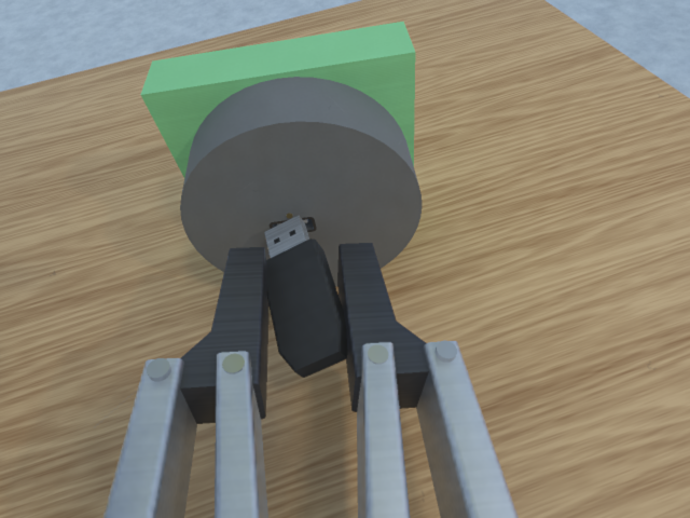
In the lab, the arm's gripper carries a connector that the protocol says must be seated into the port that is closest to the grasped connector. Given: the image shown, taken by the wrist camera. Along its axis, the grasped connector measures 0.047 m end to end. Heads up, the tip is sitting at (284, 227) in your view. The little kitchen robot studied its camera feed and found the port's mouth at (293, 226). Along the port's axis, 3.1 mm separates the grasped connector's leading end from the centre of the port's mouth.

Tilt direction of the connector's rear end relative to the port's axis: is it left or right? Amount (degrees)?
10 degrees right
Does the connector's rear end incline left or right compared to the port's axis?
Right
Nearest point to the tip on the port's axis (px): (293, 234)
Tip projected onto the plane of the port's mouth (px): (284, 220)
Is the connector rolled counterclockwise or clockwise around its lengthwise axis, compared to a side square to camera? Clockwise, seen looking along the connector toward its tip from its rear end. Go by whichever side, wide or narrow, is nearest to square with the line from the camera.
Counterclockwise
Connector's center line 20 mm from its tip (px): (298, 278)
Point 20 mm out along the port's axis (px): (294, 277)
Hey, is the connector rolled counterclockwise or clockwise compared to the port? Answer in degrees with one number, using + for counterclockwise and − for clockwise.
15
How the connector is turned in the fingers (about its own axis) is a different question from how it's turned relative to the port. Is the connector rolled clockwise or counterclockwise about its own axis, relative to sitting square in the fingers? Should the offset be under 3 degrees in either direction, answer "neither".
Counterclockwise
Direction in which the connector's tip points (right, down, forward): [-0.27, -0.76, 0.59]
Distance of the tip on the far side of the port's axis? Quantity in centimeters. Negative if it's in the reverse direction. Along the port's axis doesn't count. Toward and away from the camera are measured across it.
-0.3
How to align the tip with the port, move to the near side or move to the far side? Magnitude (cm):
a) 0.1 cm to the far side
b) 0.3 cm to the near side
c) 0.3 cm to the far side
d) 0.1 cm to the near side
c
